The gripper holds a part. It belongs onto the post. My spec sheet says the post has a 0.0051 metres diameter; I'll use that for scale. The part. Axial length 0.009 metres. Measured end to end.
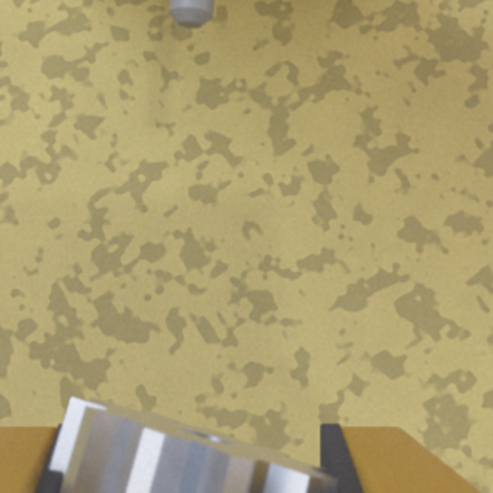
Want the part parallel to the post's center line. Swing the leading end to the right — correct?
No
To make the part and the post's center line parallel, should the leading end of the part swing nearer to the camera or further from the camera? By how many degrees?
Further, 1°
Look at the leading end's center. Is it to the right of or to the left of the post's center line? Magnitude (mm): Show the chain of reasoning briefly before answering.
Leading end at (208, 437), post at (190, 24)
Gap along the axis ≈ 43.0 mm
Pushed straight on, it lands at (243, 36)
Its miss has a component of 54.0 px to the right
Scale that way ≈ 8.8 px/mm
Offset = 54.0 / 8.8 = 6.1 mm
=> Right, 6.1 mm
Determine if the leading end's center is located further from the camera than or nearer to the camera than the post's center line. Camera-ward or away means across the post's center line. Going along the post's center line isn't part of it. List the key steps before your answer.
Leading end at (208, 437), post at (190, 24)
Gap along the axis ≈ 43.0 mm
Pushed straight on, it lands at (243, 36)
Its miss has a component of 6.3 px further from the camera
Scale that way ≈ 2.8 px/mm
Offset = 6.3 / 2.8 = 2.2 mm
=> Further
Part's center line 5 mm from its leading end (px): (194, 488)
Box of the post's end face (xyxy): [178, 20, 201, 28]
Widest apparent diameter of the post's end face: 23 px
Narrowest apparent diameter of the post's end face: 7 px
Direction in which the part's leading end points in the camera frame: [0.27, -0.92, 0.29]
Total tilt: 10°
